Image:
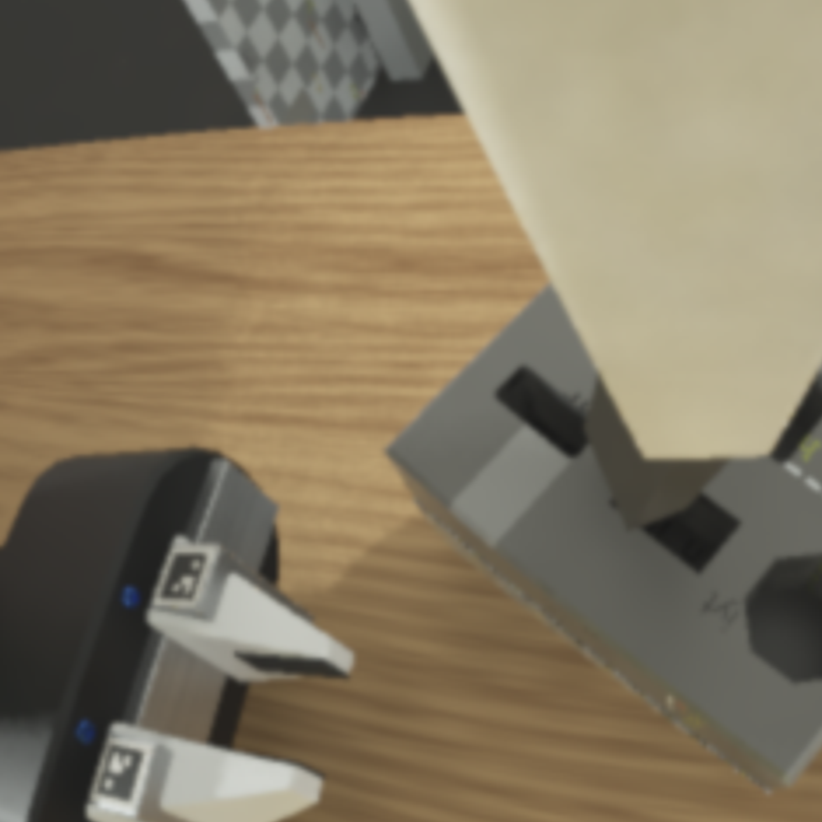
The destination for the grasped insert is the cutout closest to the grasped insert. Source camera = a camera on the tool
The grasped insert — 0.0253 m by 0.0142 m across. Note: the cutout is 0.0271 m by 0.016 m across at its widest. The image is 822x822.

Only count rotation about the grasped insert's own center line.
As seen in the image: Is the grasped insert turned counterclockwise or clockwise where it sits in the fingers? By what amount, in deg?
counterclockwise, 24.2°
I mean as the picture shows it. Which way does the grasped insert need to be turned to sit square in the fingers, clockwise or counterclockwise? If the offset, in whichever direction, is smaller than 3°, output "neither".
clockwise
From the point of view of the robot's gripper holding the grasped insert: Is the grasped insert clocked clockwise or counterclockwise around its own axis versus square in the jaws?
counterclockwise
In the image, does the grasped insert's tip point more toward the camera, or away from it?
away
